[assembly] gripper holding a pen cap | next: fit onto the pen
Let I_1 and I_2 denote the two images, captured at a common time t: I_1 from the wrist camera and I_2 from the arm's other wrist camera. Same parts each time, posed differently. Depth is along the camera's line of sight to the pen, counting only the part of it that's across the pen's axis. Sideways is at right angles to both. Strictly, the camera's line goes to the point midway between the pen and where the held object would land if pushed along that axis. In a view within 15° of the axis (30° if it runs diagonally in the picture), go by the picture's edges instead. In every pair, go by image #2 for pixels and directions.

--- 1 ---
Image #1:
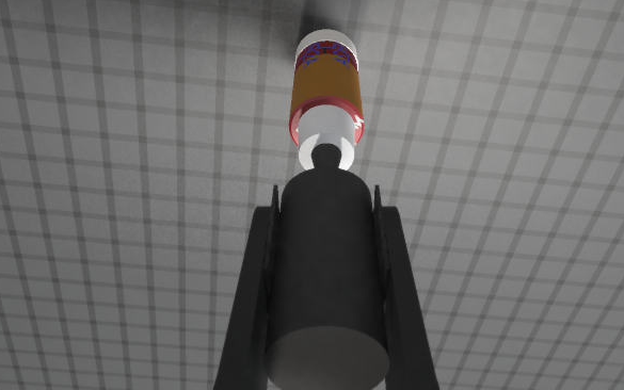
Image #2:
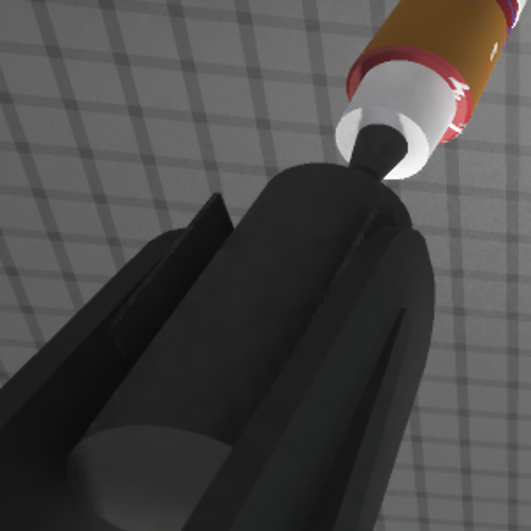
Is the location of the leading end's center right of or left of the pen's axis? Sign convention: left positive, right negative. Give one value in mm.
0.0

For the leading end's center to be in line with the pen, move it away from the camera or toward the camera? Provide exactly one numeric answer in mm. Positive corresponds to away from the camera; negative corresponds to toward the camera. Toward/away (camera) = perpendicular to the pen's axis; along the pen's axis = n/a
0.0
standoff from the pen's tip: 7.0 mm

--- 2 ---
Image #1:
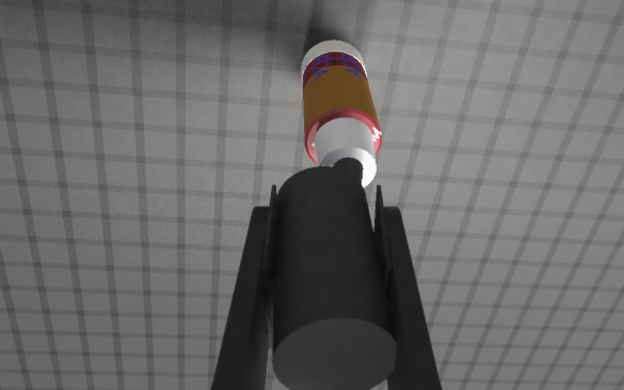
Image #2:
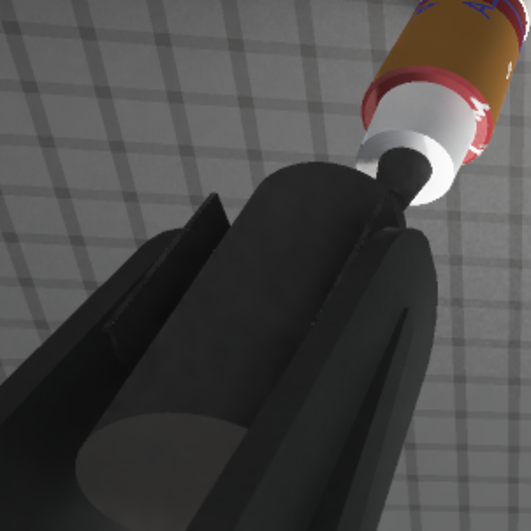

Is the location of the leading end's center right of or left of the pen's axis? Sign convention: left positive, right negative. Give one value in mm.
+4.9
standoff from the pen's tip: 2.5 mm

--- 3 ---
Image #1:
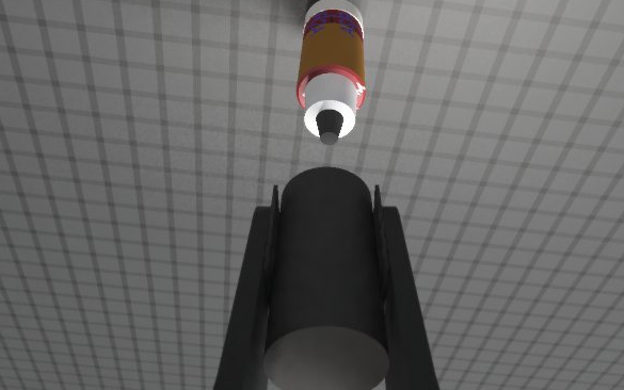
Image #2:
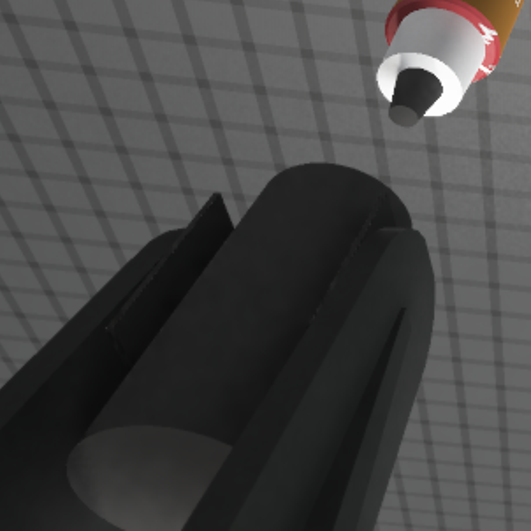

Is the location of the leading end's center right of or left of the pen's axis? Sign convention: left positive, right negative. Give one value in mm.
+1.0

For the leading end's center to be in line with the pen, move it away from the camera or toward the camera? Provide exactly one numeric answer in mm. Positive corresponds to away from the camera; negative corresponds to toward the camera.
+1.7
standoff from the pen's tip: 19.0 mm

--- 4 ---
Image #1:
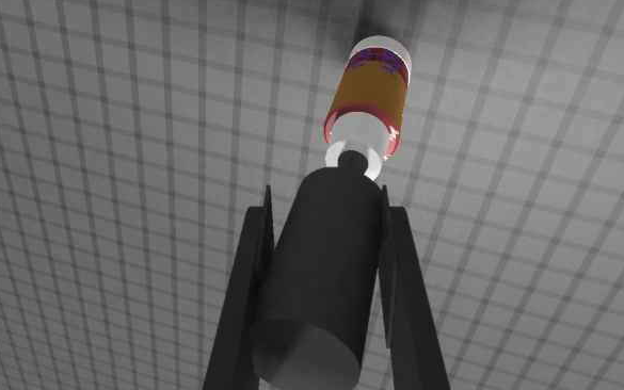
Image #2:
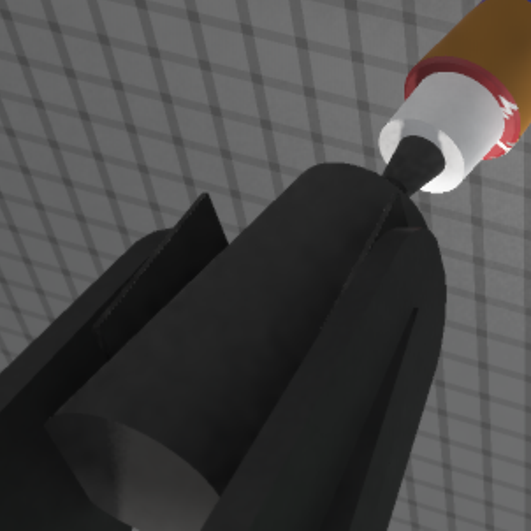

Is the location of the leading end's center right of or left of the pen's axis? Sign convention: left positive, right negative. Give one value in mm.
+0.2

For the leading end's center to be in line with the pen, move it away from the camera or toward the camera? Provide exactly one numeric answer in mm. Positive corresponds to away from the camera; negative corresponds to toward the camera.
+0.3
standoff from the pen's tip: 5.5 mm

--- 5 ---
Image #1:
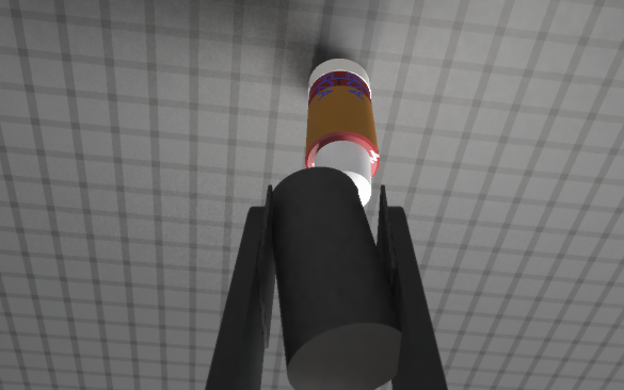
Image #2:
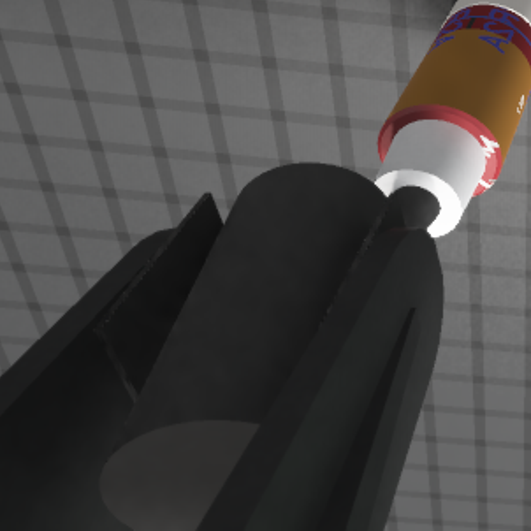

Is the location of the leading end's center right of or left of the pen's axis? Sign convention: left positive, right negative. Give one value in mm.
+9.1

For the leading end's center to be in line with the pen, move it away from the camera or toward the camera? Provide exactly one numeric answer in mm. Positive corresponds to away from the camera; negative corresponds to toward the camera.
+3.3
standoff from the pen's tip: 4.4 mm
